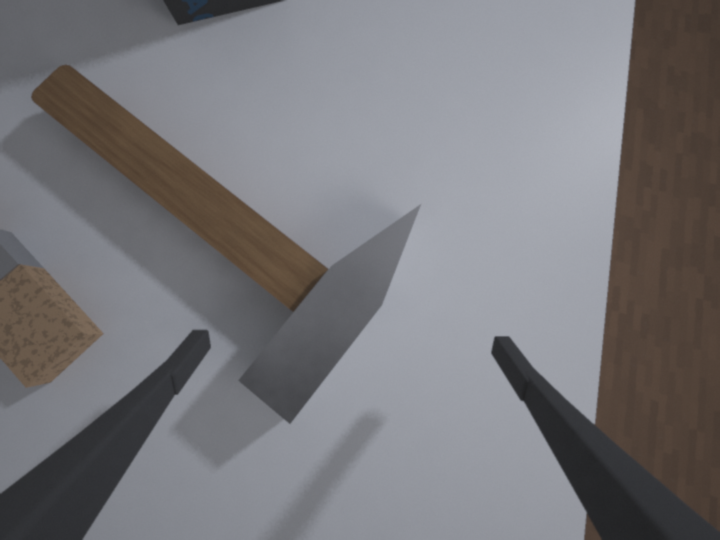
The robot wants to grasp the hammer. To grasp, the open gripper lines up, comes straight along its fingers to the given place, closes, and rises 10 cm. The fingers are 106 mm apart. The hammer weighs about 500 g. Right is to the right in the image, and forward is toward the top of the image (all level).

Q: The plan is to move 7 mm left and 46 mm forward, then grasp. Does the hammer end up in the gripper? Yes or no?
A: No
